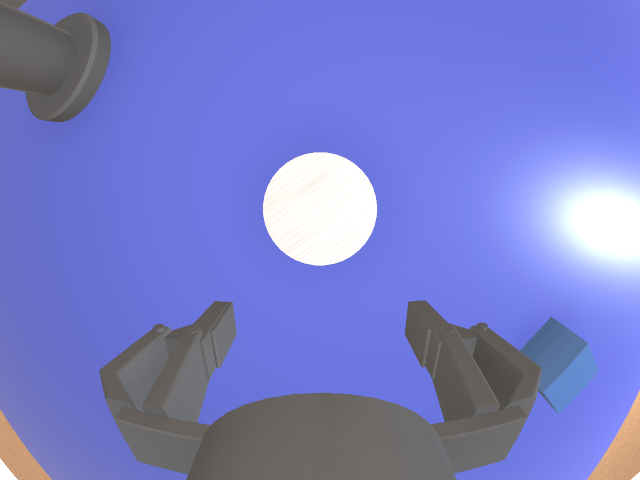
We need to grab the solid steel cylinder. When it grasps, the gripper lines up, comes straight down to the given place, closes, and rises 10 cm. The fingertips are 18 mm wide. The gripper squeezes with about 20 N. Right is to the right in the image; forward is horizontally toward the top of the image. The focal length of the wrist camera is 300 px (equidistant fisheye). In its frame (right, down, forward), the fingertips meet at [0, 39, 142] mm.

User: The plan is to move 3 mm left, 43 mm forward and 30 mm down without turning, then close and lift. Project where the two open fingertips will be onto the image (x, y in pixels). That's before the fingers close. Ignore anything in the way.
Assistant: [239, 223] and [393, 223]

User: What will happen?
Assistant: It's held firmly, and lifts cleanly.

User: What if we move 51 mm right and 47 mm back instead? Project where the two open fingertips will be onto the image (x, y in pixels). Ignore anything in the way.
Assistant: [336, 394] and [475, 380]

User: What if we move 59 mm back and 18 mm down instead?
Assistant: [253, 386] and [387, 386]

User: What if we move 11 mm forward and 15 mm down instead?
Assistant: [240, 287] and [400, 287]

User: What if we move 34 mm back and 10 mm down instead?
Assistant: [246, 363] and [394, 363]

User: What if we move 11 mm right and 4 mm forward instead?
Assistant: [255, 312] and [427, 310]

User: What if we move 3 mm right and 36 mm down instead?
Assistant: [254, 292] and [394, 291]

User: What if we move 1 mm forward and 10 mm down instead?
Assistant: [239, 308] and [401, 308]

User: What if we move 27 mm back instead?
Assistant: [240, 362] and [400, 361]
